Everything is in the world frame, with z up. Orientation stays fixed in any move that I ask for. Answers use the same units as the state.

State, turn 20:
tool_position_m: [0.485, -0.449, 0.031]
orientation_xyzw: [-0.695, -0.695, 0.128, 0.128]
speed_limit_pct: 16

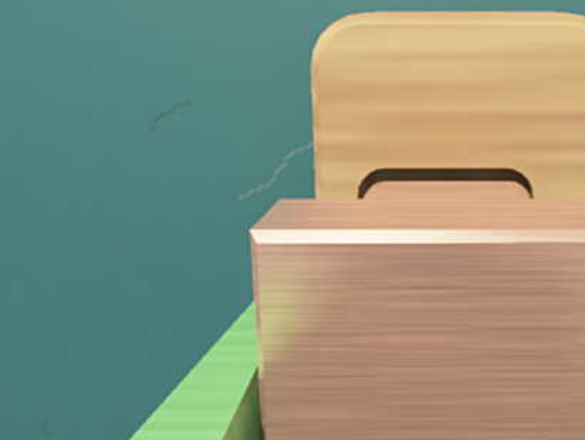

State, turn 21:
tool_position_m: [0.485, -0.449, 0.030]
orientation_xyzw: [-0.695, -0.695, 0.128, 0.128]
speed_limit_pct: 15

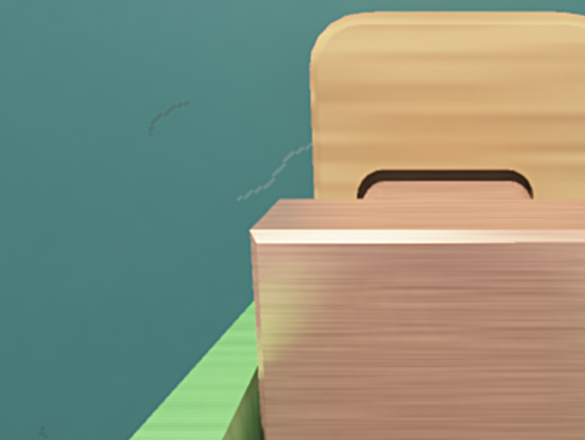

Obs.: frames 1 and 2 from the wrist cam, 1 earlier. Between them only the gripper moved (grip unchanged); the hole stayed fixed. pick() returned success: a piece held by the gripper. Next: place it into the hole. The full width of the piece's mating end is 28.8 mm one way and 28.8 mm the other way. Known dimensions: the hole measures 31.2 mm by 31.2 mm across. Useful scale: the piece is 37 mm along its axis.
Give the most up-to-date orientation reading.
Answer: [-0.695, -0.695, 0.128, 0.128]

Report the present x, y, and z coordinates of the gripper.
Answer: [0.485, -0.449, 0.030]
